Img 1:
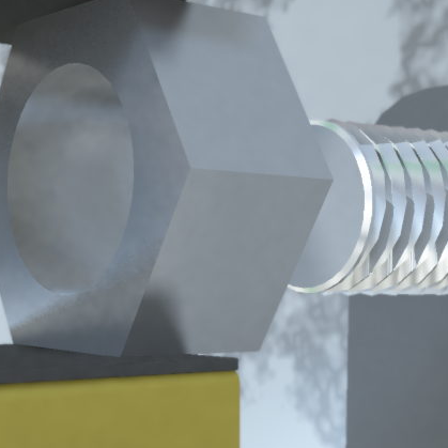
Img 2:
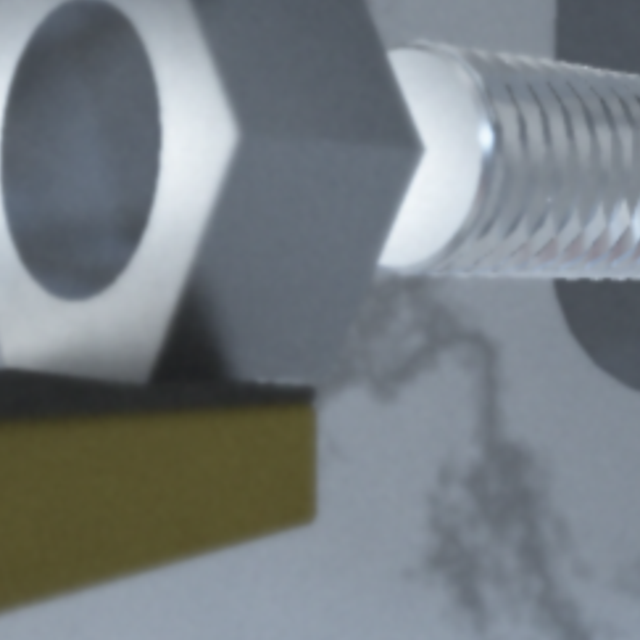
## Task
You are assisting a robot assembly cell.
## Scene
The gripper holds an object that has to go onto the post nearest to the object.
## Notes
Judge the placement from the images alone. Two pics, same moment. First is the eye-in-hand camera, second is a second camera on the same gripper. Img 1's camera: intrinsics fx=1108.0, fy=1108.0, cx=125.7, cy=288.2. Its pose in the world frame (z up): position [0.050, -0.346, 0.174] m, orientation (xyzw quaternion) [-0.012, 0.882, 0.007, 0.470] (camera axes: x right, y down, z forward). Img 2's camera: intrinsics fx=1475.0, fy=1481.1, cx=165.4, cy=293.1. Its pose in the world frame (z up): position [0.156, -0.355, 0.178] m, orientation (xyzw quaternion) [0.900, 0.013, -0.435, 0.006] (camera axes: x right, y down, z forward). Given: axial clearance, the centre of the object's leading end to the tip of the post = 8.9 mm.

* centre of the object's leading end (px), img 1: x=203, y=189
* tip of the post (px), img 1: x=304, y=206
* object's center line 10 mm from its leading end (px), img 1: x=68, y=179
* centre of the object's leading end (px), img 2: x=257, y=162
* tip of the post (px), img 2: x=396, y=158
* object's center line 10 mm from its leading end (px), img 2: x=77, y=150
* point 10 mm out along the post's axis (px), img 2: x=247, y=145
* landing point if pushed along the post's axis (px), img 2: x=388, y=172
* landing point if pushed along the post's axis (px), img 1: x=310, y=195

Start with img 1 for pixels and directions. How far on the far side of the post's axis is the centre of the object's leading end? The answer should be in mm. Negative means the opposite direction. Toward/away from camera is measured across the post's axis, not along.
-0.5

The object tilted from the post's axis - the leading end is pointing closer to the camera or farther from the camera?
farther

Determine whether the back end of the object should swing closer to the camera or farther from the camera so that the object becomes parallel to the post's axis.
farther

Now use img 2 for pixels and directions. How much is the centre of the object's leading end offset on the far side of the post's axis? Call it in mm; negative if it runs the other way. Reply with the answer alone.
0.4
